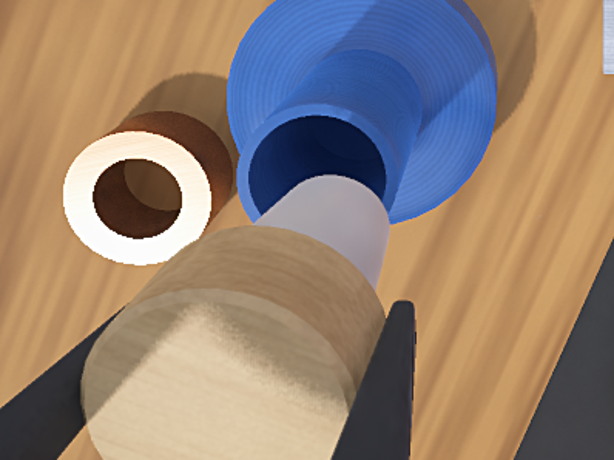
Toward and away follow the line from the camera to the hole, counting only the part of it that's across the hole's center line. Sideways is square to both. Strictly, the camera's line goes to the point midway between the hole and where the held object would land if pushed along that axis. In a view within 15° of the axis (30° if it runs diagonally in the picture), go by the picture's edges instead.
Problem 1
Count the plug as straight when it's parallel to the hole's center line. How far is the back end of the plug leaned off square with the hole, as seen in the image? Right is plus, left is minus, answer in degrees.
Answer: -3°

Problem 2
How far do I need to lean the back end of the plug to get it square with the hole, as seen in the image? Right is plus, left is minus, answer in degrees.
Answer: 3°

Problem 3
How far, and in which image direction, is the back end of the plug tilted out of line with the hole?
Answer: 3° to the left

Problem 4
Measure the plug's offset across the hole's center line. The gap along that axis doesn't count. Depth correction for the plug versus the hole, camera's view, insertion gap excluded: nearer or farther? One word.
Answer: nearer

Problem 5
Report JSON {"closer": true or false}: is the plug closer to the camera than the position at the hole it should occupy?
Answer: {"closer": false}

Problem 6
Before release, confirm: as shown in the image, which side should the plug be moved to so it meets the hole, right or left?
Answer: Left

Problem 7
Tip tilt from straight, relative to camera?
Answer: 8° toward the camera.

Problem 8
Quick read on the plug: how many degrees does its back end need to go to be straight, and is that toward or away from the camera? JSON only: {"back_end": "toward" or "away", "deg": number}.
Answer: {"back_end": "toward", "deg": 8}
